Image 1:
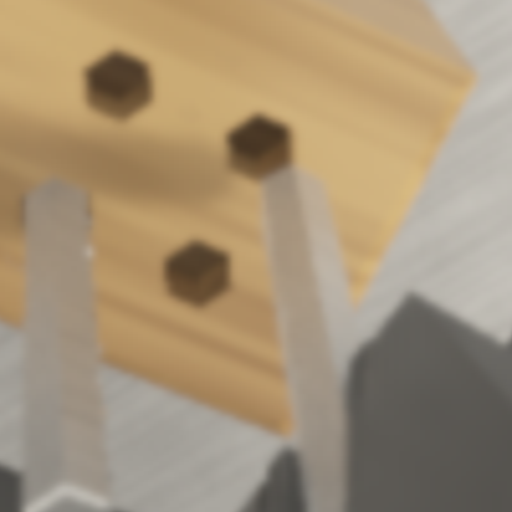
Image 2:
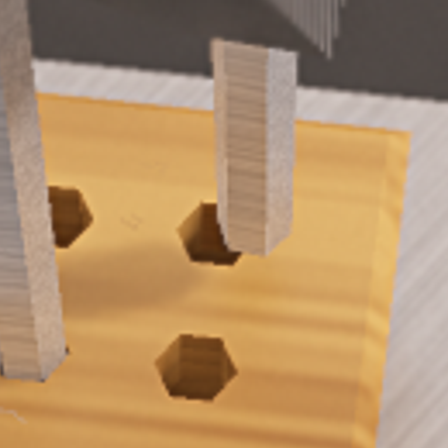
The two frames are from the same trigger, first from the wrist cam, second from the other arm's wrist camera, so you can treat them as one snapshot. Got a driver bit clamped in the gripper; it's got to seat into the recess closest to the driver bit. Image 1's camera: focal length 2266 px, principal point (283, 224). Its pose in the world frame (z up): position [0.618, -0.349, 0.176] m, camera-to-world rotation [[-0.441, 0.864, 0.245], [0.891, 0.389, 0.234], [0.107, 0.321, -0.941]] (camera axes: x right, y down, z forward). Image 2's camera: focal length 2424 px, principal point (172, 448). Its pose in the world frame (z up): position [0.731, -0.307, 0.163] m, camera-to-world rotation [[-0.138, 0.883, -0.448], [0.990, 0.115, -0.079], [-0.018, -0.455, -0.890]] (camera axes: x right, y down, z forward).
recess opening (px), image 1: (260, 148)
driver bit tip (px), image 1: (291, 195)
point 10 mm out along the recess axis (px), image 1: (276, 195)
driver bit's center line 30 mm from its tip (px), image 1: (333, 409)
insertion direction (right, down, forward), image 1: [-0.11, -0.32, 0.94]
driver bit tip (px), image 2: (254, 227)
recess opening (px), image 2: (216, 234)
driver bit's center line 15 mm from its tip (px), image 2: (254, 100)
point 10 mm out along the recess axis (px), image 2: (216, 143)
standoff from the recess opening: 3.3 mm
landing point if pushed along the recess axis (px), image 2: (253, 255)
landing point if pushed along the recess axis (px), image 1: (286, 180)
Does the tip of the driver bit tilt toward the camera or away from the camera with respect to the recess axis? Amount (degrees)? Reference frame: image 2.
away, 4 degrees
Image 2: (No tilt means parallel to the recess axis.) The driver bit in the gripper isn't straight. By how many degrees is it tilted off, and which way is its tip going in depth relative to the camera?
4°, tip away from the camera
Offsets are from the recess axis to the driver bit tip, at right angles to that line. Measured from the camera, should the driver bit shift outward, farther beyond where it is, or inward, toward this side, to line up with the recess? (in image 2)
Outward
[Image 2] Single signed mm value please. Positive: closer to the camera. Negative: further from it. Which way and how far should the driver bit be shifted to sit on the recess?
-1.6
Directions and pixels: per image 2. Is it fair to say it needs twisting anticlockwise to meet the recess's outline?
Yes
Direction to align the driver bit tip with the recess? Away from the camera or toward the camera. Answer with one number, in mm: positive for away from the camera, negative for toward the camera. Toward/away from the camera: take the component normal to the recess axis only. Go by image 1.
-2.7
